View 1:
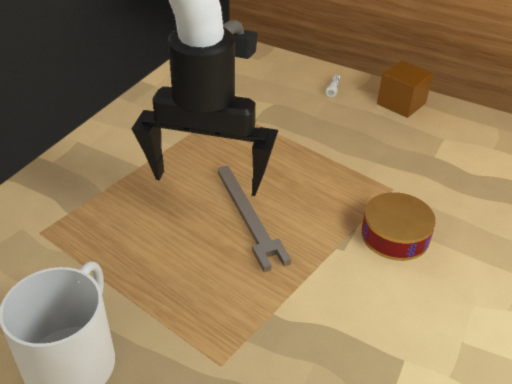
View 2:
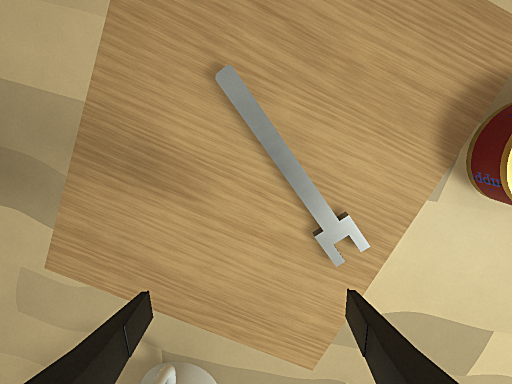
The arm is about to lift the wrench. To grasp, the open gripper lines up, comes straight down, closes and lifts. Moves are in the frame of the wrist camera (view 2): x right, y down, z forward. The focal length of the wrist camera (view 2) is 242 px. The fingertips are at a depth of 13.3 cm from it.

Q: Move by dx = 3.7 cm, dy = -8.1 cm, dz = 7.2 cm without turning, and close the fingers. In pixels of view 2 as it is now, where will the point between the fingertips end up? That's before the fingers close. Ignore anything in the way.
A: (294, 168)

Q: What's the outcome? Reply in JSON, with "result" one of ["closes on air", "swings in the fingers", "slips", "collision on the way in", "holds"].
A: {"result": "holds"}

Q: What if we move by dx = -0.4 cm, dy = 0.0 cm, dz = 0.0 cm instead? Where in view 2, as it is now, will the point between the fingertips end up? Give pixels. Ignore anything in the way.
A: (240, 303)
